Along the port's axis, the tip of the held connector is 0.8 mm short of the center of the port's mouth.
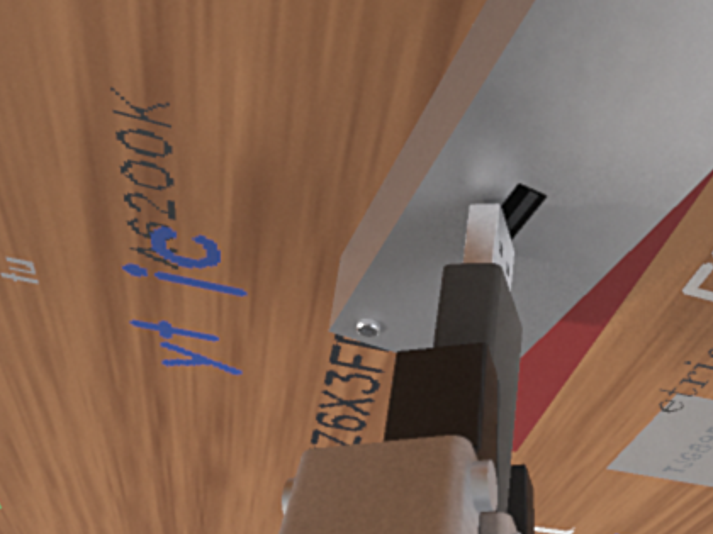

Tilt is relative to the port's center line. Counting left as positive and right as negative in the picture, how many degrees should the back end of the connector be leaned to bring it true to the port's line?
-3°

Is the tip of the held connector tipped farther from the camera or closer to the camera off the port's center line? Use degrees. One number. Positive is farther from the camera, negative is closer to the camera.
-6

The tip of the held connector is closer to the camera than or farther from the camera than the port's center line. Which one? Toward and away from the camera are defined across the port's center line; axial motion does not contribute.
farther

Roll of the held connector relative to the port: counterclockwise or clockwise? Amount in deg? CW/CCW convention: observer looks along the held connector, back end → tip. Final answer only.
38 deg counterclockwise

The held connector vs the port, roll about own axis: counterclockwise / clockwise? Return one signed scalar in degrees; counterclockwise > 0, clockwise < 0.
38

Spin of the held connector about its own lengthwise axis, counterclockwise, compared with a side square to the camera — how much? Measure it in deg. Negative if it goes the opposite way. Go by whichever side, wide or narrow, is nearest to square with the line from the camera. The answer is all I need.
15

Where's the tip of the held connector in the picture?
[493, 228]

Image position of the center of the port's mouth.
[513, 215]

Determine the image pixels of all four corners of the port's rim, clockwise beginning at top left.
[518, 182], [548, 195], [507, 245], [479, 233]

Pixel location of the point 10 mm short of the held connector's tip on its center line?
[486, 285]

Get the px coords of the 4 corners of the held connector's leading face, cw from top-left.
[469, 203], [500, 202], [514, 251], [486, 252]

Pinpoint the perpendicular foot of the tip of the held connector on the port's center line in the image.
[512, 219]

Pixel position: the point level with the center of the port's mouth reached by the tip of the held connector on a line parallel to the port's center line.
[493, 224]
